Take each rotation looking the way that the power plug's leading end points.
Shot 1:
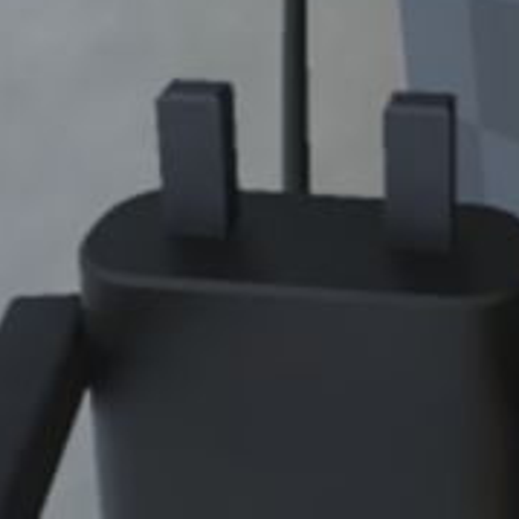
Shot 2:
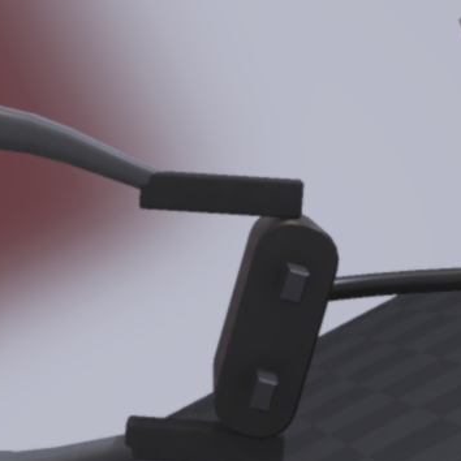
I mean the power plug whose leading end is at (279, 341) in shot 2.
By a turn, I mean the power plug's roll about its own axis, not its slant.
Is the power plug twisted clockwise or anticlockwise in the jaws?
Anticlockwise

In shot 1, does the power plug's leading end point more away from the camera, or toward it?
Toward
